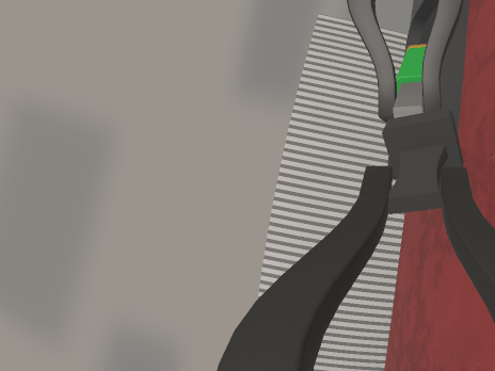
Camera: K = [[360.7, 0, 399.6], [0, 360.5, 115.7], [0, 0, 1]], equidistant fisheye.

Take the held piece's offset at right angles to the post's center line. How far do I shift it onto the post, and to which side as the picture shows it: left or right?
8 mm to the left
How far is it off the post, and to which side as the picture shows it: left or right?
8 mm to the right
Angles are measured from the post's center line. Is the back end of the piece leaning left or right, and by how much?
Left, 4°
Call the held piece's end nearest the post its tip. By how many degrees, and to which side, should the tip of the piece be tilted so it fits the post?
4° to the left
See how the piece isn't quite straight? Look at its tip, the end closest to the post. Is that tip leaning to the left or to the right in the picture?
Right
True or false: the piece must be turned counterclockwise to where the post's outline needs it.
False
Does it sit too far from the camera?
No.
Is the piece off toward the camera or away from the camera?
toward the camera
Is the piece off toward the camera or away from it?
toward
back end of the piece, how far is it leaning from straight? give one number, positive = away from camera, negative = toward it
+2°
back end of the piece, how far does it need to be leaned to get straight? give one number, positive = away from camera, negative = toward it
-2°
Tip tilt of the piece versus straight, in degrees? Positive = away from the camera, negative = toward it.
-2°
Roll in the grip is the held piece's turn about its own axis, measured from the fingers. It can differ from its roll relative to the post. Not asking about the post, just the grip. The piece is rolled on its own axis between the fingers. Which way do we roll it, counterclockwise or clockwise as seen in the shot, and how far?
Clockwise, 15°
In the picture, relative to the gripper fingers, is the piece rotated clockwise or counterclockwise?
It's rotated counterclockwise.
